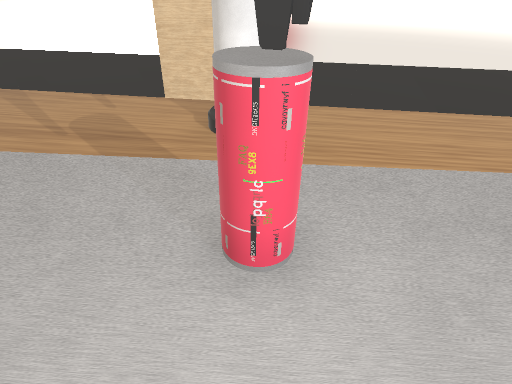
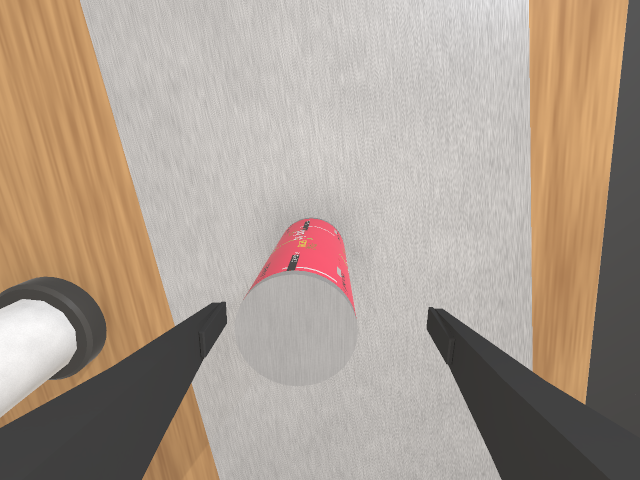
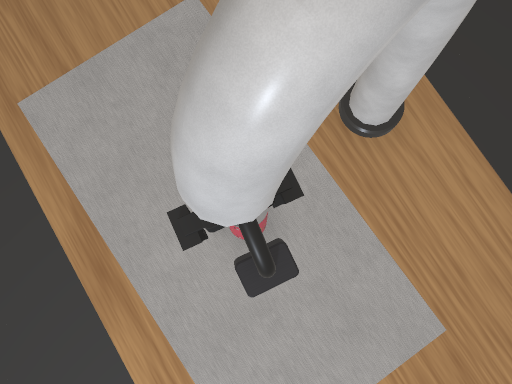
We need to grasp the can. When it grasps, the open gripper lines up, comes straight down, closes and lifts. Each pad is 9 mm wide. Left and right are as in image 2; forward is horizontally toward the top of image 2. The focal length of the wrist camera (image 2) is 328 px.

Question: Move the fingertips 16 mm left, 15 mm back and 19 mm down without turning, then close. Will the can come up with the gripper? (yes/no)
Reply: yes

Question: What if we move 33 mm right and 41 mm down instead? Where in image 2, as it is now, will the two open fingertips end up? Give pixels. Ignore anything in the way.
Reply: (317, 275) and (470, 279)

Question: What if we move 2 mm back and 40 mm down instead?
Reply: (251, 280) and (403, 284)

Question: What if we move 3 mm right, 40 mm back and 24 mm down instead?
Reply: (253, 365) and (411, 370)

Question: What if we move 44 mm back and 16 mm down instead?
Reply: (243, 383) and (409, 389)
